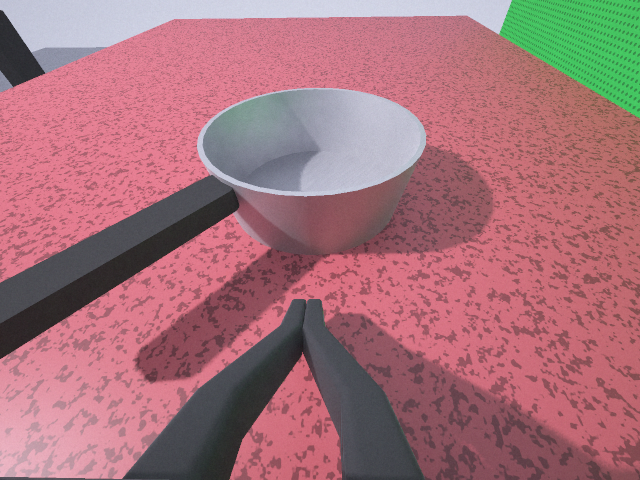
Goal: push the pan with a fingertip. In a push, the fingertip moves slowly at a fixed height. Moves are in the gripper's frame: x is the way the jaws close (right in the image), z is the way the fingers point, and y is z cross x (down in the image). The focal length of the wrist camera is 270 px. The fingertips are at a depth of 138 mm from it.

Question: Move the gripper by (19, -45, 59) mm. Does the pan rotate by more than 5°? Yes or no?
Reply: Yes

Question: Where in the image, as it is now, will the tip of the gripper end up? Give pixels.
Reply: (338, 215)

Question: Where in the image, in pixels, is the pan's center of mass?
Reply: (307, 176)

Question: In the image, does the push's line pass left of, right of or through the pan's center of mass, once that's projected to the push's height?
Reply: Right of it
